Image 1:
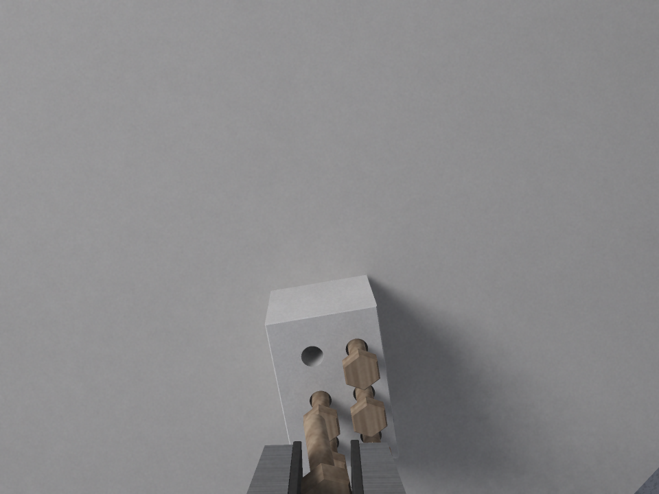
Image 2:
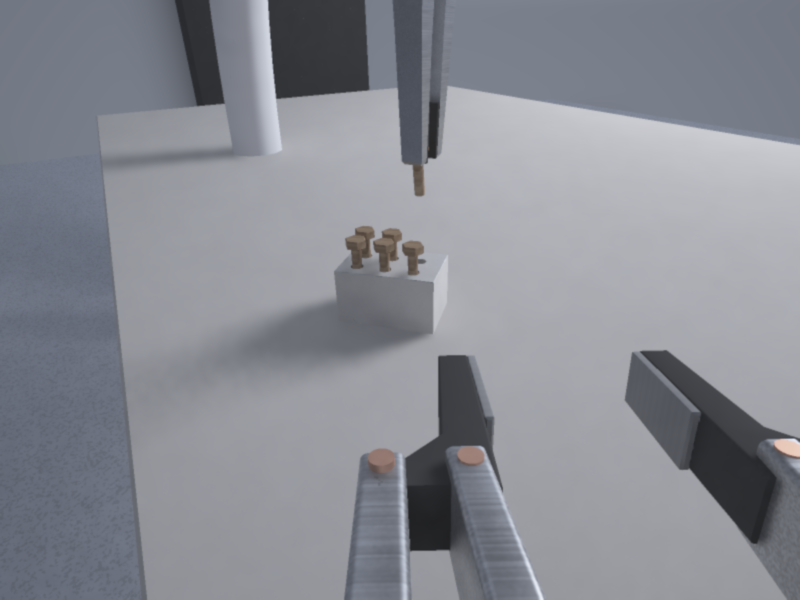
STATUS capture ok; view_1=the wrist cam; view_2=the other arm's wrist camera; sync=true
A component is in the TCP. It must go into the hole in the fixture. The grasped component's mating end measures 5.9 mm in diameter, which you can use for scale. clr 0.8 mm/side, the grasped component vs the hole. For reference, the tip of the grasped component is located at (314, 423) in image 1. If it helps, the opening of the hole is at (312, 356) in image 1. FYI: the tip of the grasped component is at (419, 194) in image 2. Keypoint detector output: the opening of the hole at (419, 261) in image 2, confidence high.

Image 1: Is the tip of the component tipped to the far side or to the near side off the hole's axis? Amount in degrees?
Near side, 2 degrees

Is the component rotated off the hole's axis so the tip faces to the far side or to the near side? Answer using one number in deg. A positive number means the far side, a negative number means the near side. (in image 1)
-2

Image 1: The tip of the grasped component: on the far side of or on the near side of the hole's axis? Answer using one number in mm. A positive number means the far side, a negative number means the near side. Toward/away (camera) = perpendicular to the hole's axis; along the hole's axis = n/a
-0.2

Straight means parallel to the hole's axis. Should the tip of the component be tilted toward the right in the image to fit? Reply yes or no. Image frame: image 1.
yes

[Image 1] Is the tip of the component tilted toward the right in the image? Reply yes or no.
no
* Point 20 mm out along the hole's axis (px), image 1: (313, 385)
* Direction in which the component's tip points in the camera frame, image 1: [-0.14, -0.27, 0.95]
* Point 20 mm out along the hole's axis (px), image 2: (419, 229)
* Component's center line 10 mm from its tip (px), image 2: (418, 177)
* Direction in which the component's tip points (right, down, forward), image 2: [0.09, 0.83, 0.55]
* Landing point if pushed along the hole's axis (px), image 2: (420, 261)
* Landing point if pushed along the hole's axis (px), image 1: (312, 356)
